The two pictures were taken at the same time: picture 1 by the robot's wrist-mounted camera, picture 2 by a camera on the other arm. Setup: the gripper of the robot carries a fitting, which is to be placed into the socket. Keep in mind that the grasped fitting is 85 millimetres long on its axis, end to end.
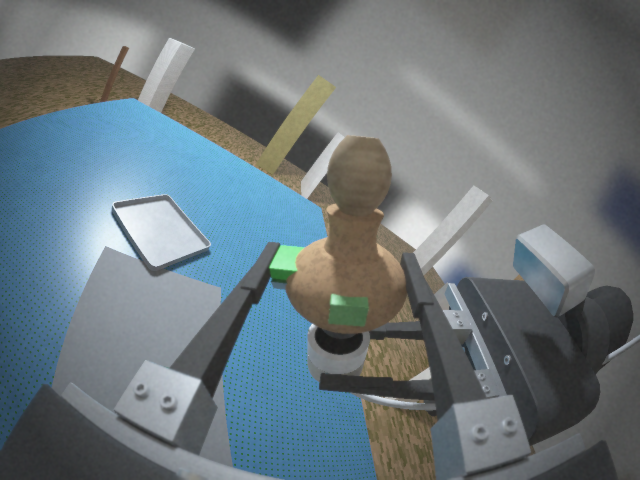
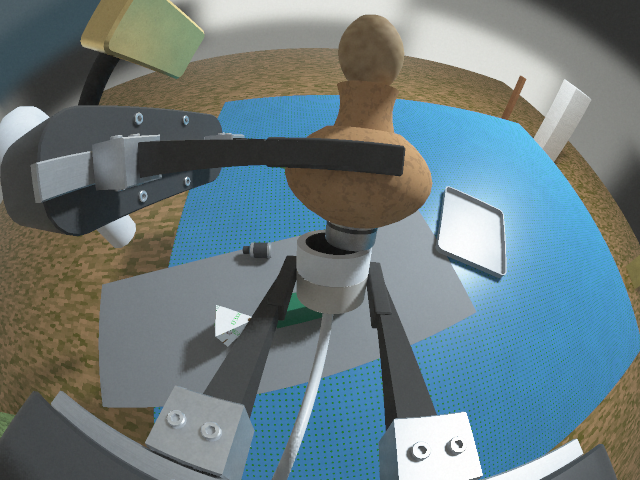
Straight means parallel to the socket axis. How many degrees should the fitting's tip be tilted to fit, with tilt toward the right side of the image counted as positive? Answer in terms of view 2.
2°
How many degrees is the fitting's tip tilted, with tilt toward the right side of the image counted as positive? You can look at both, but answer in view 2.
-2°
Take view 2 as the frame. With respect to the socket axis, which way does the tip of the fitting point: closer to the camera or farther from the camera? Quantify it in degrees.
farther, 1°
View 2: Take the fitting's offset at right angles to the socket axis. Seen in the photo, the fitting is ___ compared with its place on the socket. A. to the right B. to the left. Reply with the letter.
A
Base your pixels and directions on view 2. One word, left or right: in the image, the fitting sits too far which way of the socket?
right
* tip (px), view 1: (340, 324)
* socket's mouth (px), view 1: (338, 335)
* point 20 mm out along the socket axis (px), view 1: (342, 304)
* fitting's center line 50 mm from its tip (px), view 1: (353, 229)
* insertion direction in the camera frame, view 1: [-0.03, 0.89, 0.46]
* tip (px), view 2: (349, 240)
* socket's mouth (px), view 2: (334, 242)
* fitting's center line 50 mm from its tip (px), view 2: (366, 108)
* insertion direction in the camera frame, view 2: [-0.05, 0.93, 0.37]
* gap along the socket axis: 1 mm
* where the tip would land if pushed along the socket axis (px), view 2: (349, 243)
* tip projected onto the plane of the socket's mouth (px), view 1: (340, 326)
